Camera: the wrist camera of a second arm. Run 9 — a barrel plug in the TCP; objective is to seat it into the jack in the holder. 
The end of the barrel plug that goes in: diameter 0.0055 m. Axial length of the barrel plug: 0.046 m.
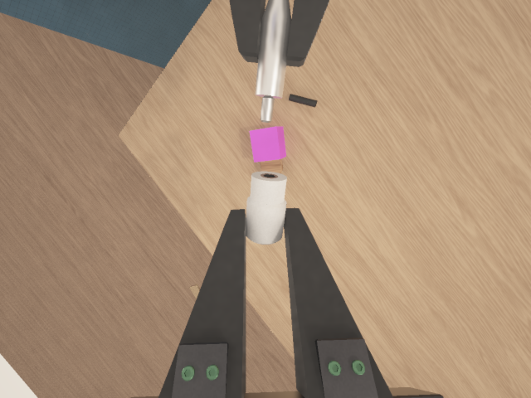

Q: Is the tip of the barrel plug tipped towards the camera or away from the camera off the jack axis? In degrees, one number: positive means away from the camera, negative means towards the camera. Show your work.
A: Tip at (265, 122)
30 mm back along its center line: (274, 46)
If it were straight, that would be at (272, 46)
The difference has a component of 0.7 px away from the camera
At about 0.61 px/mm, that's 0.7 / 0.61 = 1.1 mm
Its back end leans asin(1.1 / 30) = 2° that way, so its tip points towards the camera
Final answer: -2

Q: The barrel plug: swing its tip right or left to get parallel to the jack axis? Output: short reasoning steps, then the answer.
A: Tip at (265, 122)
30 mm back along its center line: (274, 46)
If it were straight, that would be at (272, 46)
The difference has a component of 2.0 px right
At about 2.4 px/mm, that's 2.0 / 2.4 = 0.8 mm
Its back end leans asin(0.8 / 30) = 2° that way, so its tip points left
Final answer: right

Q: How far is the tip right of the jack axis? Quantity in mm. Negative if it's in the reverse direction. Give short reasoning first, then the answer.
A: Tip at (265, 122), jack at (269, 175)
Gap along the axis ≈ 25.1 mm
Pushed straight in, it lands at (261, 174)
Its miss has a component of 7.8 px left
Scale that way ≈ 1.98 px/mm
Offset = 7.8 / 1.98 = 3.9 mm
Final answer: -3.9
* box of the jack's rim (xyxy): [263, 174, 275, 177]
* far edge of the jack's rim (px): (269, 174)
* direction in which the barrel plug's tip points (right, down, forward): [-0.11, 0.93, 0.35]
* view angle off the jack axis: 75 deg
